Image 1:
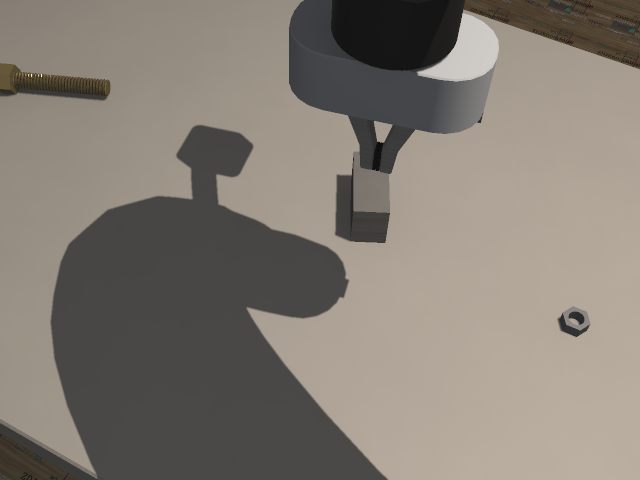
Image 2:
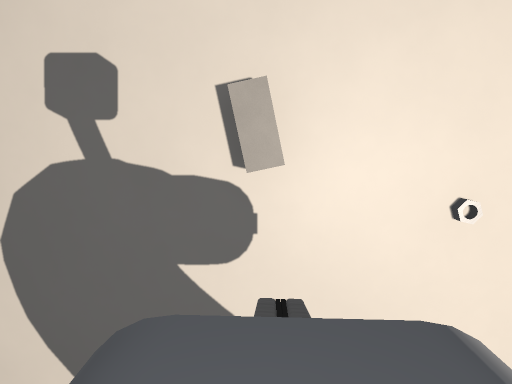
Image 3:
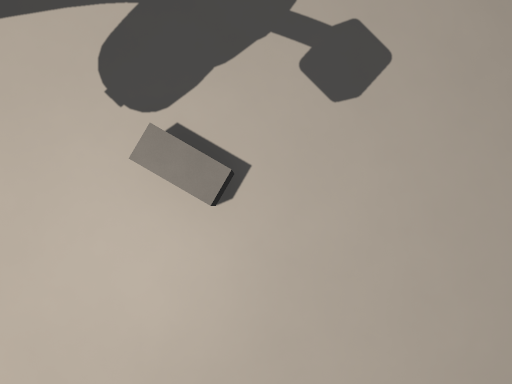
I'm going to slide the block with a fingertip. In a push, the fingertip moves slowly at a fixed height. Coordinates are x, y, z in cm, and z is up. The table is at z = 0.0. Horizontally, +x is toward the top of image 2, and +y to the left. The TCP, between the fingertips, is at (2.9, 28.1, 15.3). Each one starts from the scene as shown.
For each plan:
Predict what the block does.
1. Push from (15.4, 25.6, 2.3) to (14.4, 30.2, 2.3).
It slides, and turns counterclockwise by about 35° (seen from above).
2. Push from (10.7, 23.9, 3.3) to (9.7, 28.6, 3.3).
It slides, and turns clockwise by about 30° (seen from above).
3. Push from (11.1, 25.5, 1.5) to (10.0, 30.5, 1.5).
It slides, and turns clockwise by about 60° (seen from above).
